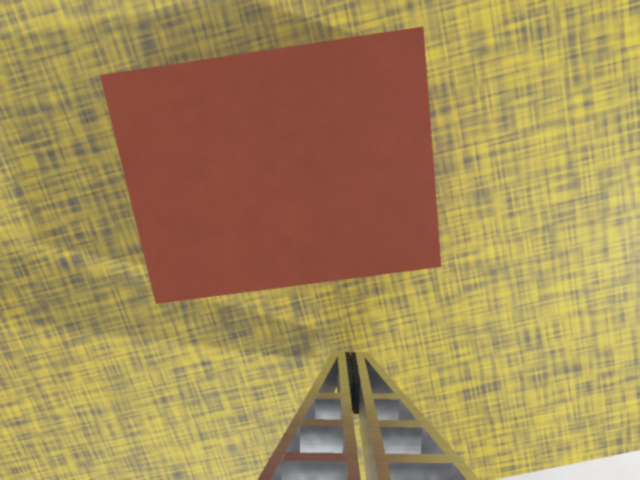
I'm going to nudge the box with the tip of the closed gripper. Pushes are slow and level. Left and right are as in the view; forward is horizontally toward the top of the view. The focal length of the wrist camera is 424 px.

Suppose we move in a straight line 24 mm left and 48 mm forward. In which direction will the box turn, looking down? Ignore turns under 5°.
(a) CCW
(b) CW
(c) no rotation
b

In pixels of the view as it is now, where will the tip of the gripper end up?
(271, 222)

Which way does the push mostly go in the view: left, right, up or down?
up

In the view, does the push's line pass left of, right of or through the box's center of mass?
Left of it
